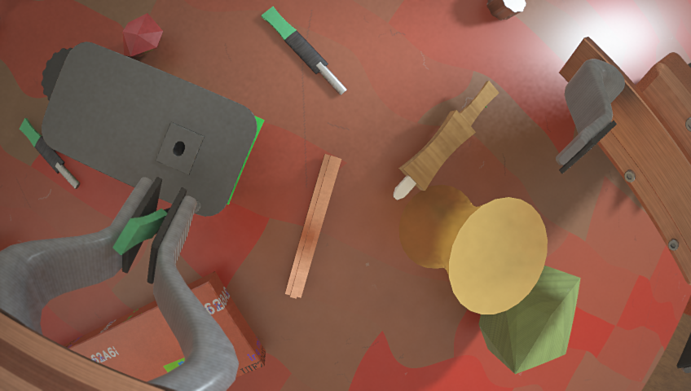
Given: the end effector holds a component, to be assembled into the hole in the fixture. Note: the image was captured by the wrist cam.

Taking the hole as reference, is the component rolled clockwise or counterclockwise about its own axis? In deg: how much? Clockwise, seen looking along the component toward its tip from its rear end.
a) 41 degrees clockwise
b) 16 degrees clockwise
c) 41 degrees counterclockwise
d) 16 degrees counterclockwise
b
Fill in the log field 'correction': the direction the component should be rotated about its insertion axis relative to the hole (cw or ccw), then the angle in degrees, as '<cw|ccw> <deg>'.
ccw 16
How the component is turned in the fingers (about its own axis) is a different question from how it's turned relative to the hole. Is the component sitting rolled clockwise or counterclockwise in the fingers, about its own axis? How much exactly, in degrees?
clockwise, 16 degrees
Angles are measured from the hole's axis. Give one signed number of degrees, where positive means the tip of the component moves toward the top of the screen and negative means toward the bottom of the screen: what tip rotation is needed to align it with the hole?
5
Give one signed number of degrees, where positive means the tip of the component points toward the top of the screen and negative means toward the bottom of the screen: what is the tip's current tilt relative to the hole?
-5
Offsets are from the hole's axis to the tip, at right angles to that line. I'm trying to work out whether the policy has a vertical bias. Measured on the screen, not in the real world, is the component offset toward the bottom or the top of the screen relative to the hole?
Bottom
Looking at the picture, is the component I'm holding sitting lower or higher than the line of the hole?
lower
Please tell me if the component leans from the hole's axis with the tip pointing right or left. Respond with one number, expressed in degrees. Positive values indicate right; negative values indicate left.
+6
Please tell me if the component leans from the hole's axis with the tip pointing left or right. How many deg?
right, 6 degrees
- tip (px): (195, 206)
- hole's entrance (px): (178, 148)
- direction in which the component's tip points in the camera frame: [-0.17, -0.07, 0.98]
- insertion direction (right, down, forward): [-0.27, -0.16, 0.95]
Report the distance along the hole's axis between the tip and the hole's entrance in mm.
Hard to tell from nearly end-on: probably 0 to 10 mm. A look from the side would help.
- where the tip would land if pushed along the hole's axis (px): (195, 206)
